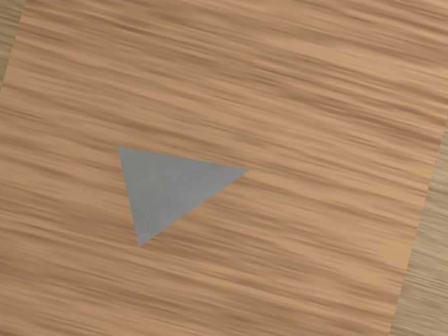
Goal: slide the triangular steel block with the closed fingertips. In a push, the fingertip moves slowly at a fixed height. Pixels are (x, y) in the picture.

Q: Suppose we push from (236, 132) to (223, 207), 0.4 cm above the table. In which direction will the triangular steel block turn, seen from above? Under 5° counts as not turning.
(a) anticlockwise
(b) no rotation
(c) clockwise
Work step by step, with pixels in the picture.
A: In the picture, it goes mostly down.
The center of mass is at (170, 187).
The push's line passes right of the center of mass.
Pushing down, right of the center of mass, turns it clockwise.
Answer: c
